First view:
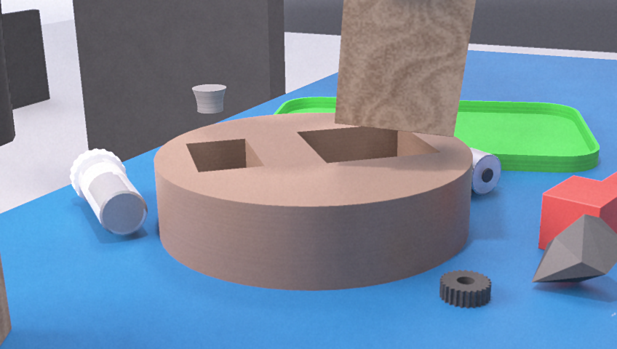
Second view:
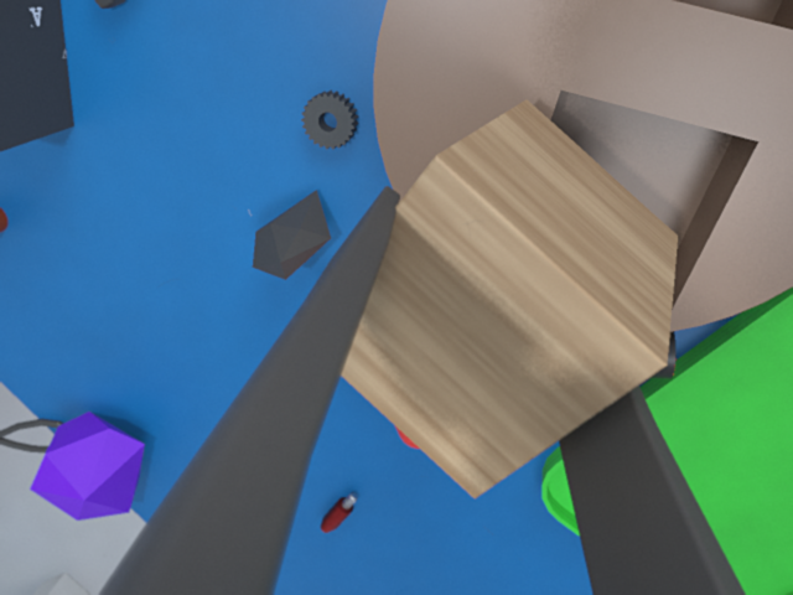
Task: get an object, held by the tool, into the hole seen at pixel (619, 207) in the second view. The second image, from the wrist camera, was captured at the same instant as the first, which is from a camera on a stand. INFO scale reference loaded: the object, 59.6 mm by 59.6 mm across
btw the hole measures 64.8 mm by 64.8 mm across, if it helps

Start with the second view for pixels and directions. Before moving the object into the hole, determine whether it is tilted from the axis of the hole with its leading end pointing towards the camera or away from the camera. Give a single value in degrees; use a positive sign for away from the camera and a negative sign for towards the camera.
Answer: 5

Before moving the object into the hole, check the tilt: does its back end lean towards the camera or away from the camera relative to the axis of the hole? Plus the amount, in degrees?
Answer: Towards, 5°

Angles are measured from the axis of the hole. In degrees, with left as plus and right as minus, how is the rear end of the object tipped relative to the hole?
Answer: +11°

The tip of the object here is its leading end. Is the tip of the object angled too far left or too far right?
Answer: Too far right

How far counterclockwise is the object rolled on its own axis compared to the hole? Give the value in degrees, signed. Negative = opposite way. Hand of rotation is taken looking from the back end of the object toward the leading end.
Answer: -24

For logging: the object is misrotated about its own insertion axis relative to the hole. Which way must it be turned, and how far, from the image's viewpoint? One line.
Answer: counterclockwise 24 degrees

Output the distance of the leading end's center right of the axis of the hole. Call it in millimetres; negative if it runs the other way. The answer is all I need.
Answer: -28.4

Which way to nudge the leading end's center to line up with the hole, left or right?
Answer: Right
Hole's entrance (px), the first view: [365, 141]
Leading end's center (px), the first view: [397, 105]
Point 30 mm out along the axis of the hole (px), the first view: [365, 90]
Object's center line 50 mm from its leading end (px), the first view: [407, 14]
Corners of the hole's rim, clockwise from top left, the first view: [296, 131], [398, 123], [441, 152], [326, 163]
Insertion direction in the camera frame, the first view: [0.02, 0.95, 0.32]
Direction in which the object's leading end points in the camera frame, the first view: [-0.05, 0.86, 0.51]
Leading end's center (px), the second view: [534, 235]
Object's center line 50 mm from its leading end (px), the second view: [491, 298]
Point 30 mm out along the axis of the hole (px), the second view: [630, 240]
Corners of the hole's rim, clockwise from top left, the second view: [560, 89], [759, 141], [672, 310], [503, 262]
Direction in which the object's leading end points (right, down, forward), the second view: [0.40, -0.41, 0.82]
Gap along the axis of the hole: 26.7 mm
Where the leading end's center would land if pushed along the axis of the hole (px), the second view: [535, 206]
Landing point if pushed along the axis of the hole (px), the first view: [395, 153]
